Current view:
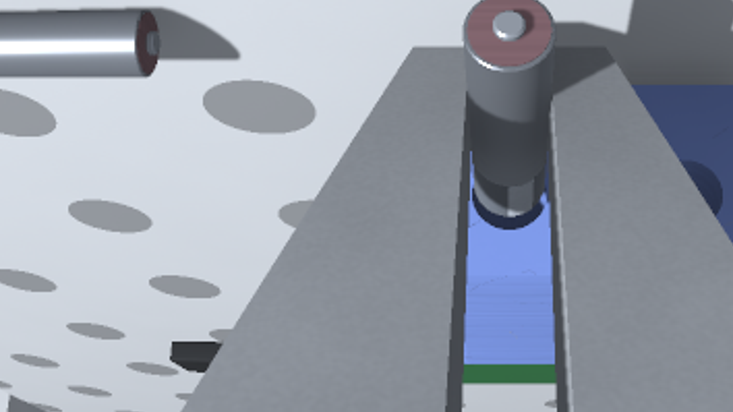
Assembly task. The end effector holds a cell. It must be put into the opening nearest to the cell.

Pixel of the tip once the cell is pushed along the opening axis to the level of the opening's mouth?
(509, 195)
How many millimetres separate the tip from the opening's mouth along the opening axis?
4.0 mm
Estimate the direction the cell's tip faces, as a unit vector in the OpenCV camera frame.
[0.00, 0.50, 0.87]
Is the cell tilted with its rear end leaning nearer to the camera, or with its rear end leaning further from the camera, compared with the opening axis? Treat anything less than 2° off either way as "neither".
neither
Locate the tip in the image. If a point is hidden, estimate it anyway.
(509, 184)
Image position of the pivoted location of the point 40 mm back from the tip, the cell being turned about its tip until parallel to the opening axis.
(509, 45)
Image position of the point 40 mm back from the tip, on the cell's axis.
(509, 47)
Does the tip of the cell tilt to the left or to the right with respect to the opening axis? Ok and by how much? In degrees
0°
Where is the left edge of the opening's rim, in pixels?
(471, 194)
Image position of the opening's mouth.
(509, 194)
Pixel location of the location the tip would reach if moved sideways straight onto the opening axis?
(509, 184)
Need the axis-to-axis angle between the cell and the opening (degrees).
0°
